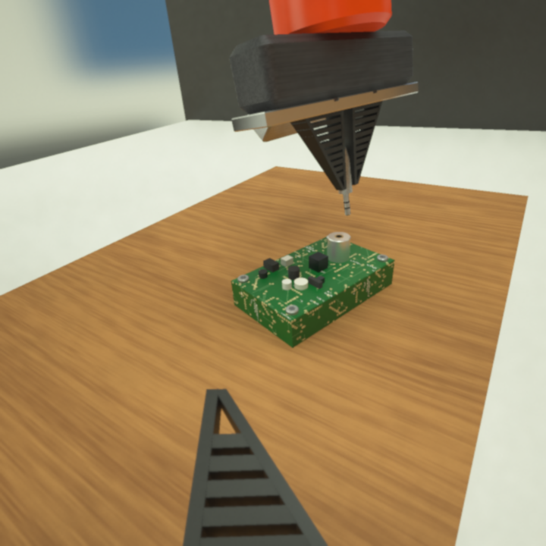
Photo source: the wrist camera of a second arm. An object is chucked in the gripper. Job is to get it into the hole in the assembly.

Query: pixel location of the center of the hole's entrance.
(339, 236)
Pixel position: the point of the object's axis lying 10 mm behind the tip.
(346, 198)
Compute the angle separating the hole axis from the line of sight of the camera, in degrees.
64
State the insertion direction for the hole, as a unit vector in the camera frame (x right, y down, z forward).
[0.06, 0.85, 0.52]
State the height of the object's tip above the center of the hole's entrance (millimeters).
13.2
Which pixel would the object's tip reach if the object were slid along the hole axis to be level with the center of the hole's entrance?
(346, 234)
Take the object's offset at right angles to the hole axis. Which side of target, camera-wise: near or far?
Far.
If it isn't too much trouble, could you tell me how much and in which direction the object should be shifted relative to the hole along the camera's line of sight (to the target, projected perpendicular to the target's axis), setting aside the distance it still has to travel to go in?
2.8 mm toward the camera
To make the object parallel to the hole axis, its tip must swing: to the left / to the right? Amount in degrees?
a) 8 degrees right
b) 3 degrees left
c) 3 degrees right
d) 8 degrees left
d
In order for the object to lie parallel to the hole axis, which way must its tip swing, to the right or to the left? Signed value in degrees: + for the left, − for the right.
8
